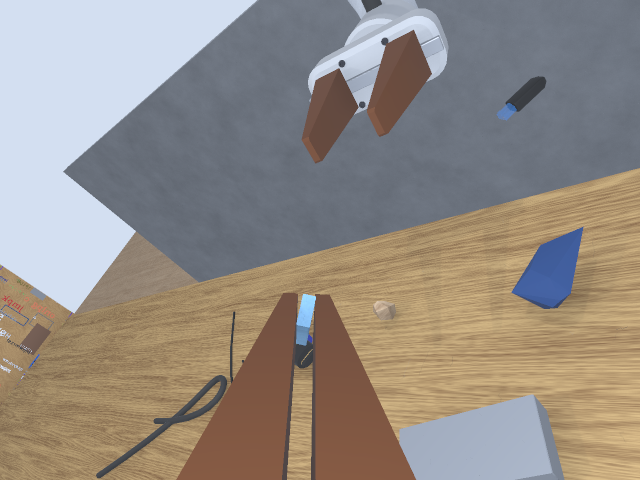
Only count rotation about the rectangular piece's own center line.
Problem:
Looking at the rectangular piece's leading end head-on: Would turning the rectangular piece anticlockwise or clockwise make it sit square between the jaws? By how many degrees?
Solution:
clockwise, 10°
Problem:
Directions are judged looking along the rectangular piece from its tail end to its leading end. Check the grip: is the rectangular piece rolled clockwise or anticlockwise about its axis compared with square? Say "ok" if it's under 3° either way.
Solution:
clockwise
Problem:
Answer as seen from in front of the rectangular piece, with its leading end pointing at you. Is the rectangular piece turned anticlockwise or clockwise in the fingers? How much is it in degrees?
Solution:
anticlockwise, 10°
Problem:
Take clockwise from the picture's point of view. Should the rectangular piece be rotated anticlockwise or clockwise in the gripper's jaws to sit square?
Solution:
anticlockwise
